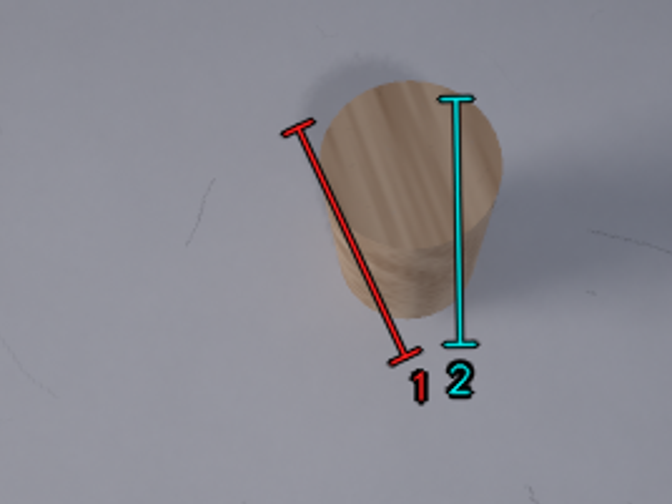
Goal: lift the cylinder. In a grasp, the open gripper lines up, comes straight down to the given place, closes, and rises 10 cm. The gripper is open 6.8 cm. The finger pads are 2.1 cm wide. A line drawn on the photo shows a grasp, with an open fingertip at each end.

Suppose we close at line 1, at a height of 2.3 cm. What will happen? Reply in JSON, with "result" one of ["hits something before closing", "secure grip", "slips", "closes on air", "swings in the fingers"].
{"result": "secure grip"}
